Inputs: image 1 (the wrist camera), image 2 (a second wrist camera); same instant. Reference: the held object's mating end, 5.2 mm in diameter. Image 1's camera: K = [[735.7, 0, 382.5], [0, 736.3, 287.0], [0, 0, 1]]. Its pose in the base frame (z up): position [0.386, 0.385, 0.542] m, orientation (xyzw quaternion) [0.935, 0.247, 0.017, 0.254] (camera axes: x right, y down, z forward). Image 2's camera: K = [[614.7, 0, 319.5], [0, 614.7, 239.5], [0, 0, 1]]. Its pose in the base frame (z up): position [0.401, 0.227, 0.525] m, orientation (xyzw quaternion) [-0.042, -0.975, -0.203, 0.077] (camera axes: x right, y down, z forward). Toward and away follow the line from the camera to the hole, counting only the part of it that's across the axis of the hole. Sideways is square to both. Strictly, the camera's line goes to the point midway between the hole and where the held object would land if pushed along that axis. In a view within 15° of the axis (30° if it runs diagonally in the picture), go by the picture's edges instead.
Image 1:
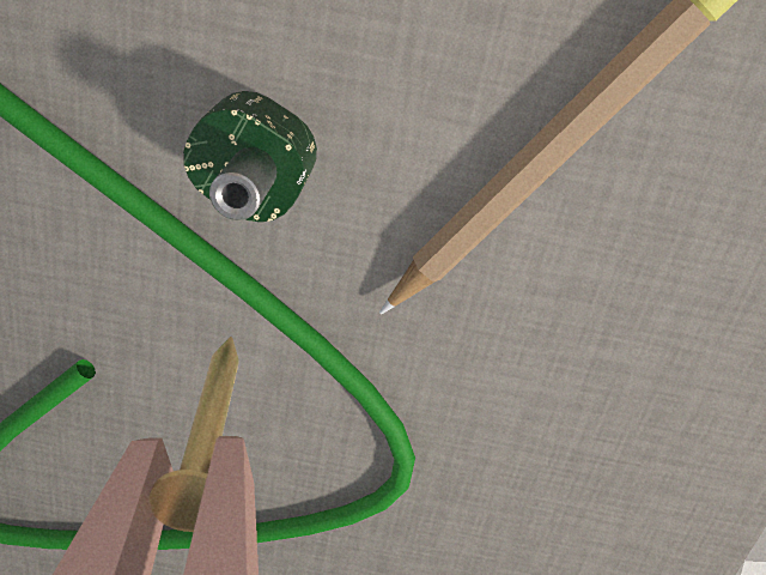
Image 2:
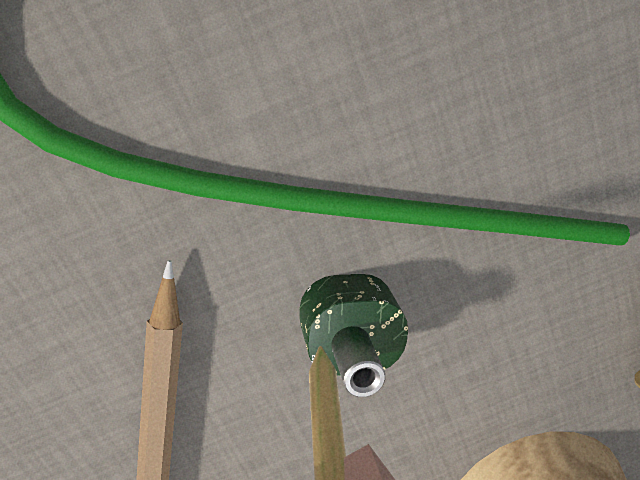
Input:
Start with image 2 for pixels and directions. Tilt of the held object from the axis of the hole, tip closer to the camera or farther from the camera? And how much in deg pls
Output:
2° closer
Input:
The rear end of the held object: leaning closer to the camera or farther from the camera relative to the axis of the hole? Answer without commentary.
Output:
farther
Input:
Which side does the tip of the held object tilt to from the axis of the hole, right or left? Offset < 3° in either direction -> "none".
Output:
right
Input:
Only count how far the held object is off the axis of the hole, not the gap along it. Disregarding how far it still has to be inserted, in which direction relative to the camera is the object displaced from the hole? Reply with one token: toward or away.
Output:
toward
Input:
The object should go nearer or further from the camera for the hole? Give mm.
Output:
Further, 23.0 mm.
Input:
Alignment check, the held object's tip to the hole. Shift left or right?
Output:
right
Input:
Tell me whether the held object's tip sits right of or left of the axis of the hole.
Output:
left
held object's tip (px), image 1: (230,338)
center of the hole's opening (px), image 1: (233,197)
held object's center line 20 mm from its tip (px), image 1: (214,400)
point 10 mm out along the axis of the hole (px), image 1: (219,217)
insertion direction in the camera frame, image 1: [0.09, -0.48, 0.87]
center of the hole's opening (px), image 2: (365,380)
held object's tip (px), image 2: (320,347)
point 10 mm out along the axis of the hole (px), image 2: (375,407)
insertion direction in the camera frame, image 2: [-0.17, -0.39, 0.91]
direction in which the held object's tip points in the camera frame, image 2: [-0.05, -0.46, 0.89]
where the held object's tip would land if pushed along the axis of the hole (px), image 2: (309,311)
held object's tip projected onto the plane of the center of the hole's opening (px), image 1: (249,301)
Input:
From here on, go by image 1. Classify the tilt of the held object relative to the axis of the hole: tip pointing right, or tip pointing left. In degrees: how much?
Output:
7° left
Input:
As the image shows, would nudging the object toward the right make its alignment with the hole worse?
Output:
Yes
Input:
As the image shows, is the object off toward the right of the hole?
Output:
Yes
